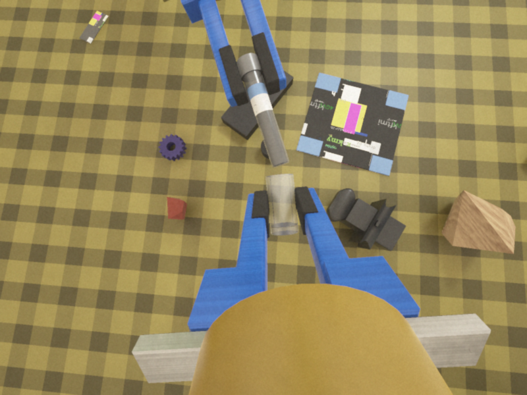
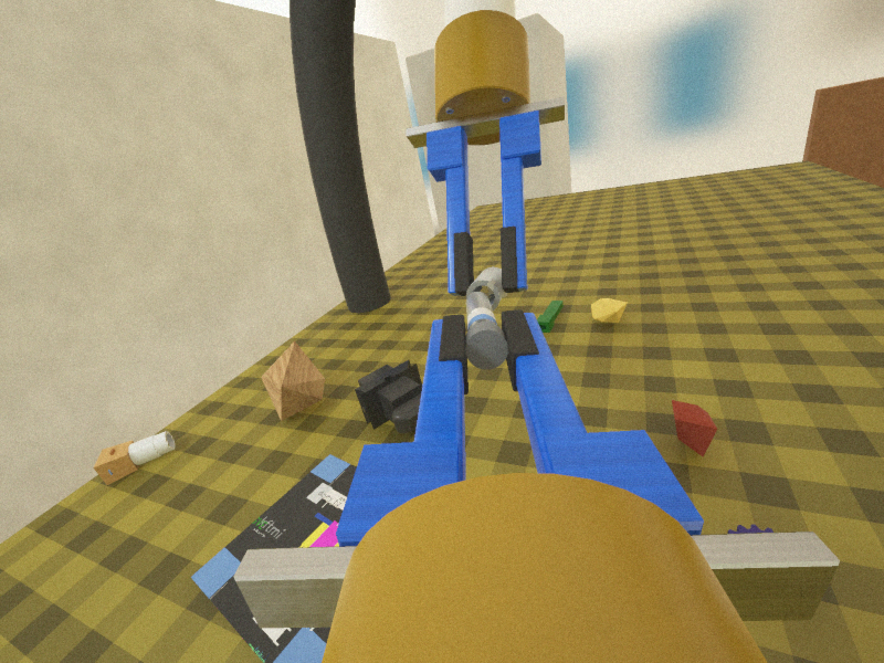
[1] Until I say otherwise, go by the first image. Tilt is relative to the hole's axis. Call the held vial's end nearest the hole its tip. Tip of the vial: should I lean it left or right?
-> Left.
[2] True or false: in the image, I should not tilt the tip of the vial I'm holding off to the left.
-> False
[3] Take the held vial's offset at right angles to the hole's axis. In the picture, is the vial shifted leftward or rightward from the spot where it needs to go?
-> It's shifted rightward.
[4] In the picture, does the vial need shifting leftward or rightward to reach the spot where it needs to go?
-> It needs shifting leftward.
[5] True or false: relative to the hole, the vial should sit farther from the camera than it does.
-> False
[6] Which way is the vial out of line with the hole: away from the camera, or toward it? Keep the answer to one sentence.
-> It is out of line away from the camera.
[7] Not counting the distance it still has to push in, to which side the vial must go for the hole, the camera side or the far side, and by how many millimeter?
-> To the camera side, 1.1 mm.
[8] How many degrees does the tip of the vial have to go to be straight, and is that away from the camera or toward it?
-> 2°, toward the camera
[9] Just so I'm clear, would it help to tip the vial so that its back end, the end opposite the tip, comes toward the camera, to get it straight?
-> No
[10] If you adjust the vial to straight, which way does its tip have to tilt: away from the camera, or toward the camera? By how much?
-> Toward the camera, 2 degrees
